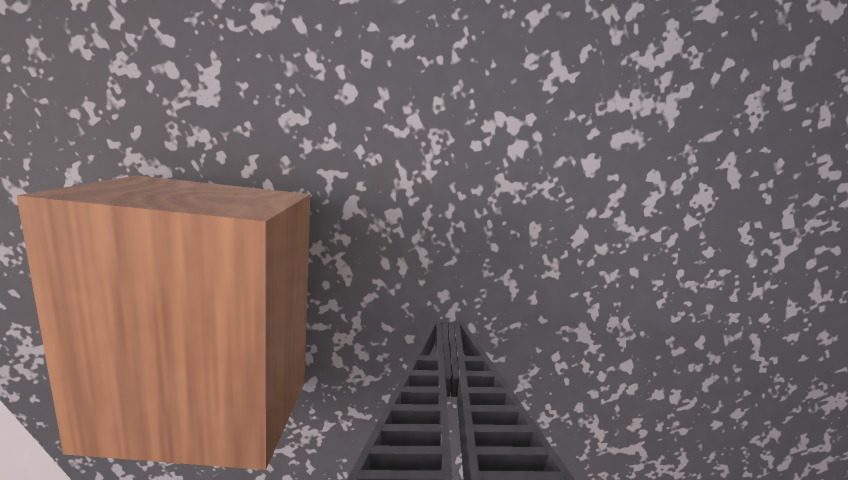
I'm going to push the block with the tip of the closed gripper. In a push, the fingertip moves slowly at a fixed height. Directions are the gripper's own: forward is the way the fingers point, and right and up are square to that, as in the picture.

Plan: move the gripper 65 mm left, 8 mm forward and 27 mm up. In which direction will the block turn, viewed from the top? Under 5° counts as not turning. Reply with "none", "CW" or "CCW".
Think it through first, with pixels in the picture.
The push goes from [446, 330] to [229, 242].
In the picture, it goes mostly left.
The center of mass is at [197, 313].
The push's line passes above the center of mass.
Pushing left, above the center of mass, turns it counterclockwise.
Answer: CCW

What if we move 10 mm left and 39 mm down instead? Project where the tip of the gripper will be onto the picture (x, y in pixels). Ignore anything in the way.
[412, 406]
